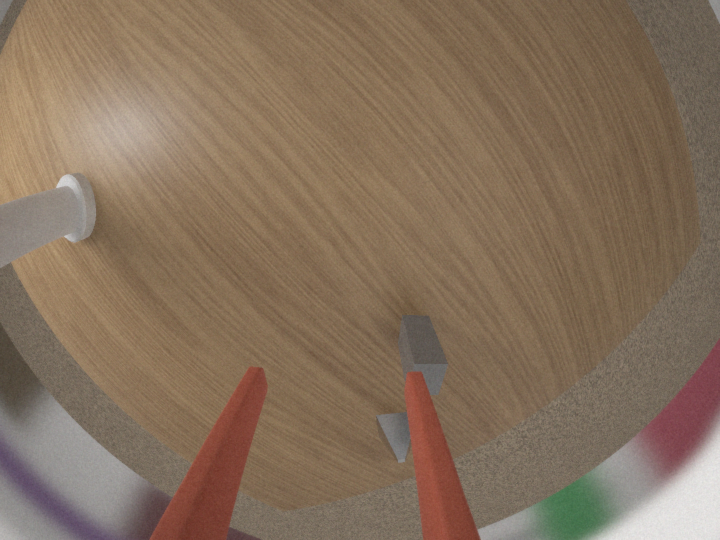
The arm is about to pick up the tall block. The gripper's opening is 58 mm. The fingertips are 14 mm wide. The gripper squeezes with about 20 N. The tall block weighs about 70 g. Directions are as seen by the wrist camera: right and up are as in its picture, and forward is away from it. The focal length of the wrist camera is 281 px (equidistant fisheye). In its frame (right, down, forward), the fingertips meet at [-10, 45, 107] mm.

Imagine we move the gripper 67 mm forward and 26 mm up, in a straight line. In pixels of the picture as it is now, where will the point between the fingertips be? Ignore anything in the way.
[343, 300]

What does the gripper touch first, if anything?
Nothing

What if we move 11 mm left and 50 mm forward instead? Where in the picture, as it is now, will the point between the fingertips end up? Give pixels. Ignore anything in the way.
[323, 349]

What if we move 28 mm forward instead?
[339, 360]
